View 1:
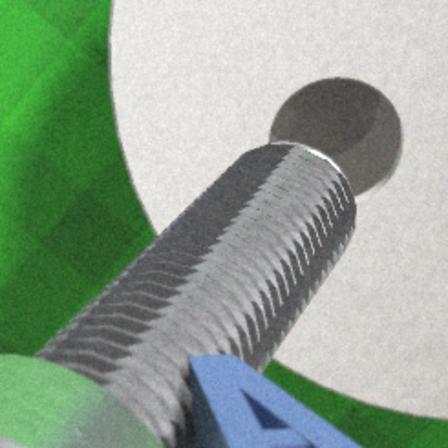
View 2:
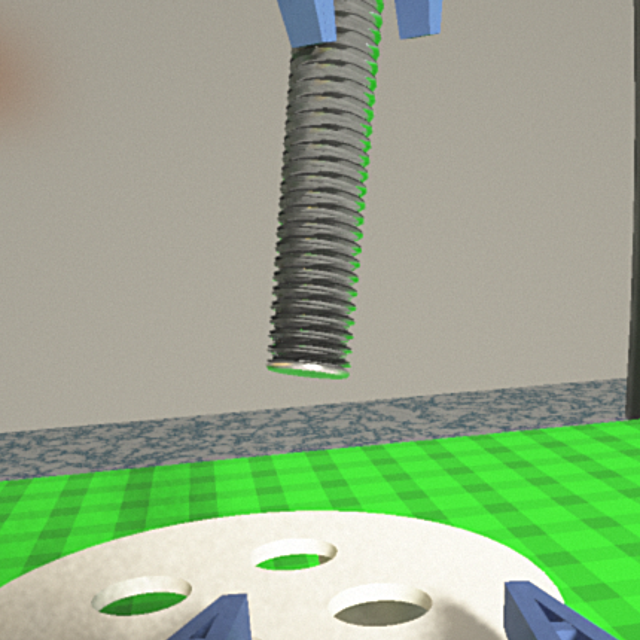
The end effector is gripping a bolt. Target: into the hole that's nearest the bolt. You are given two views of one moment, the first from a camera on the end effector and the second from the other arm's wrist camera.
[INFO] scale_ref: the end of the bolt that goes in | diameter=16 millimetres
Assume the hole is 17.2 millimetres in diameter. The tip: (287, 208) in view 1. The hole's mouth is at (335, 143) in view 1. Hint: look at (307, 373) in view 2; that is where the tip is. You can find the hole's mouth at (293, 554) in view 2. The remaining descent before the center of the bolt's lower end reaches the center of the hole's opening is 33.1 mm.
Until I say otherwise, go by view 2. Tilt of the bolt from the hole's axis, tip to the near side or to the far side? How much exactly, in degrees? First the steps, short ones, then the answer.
If it were straight, the bolt would be seen about 81° from end-on
It's seen about 95° from end-on
Its back end leans 95 - 81 = 14° to the far side, so its tip points to the near side
Final answer: Near side, 14°

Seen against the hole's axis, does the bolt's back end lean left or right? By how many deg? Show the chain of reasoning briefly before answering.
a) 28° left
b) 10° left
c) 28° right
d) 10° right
Tip at (307, 373)
50 mm back along its center line: (332, 85)
If it were straight, that would be at (283, 60)
The difference has a component of 50.6 px right
At about 5.93 px/mm, that's 50.6 / 5.93 = 8.5 mm
Its back end leans asin(8.5 / 50) = 10° that way, so its tip points left
Final answer: d

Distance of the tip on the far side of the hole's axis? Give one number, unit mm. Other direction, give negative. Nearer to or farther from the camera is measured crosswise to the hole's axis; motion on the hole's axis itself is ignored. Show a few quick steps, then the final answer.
View 2: tip at (307, 373), hole at (293, 554)
View 1: tip at (287, 208), hole at (335, 143)
Let g be the gap along the axis, d the offset away from view 2's camera, and s the offset to the right in view 2
s ≈ 5.6 mm
In view 2 it looks 32.7 mm out along the axis: 0.94 g + 0.35 d - 0.01 s = 32.7
In view 1 it looks -7.0 mm across the axis (right is positive): -0.9 d - 0.43 s = -7.0
Solving: g = 32.9 mm, d = 5.1 mm
Final answer: +5.1

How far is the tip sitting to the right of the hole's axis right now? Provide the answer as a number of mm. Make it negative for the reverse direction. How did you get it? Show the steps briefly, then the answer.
Tip at (307, 373), hole at (293, 554)
Gap along the axis ≈ 33.1 mm
Pushed straight in, it lands at (321, 542)
Its miss has a component of 28.9 px right
Scale that way ≈ 5.13 px/mm
Offset = 28.9 / 5.13 = 5.6 mm
Final answer: +5.6

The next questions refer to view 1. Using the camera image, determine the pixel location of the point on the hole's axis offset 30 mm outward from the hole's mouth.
(355, 205)

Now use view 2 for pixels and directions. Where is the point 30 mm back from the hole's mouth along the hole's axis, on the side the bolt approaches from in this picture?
(278, 397)

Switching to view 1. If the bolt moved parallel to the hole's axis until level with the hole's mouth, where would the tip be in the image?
(276, 140)
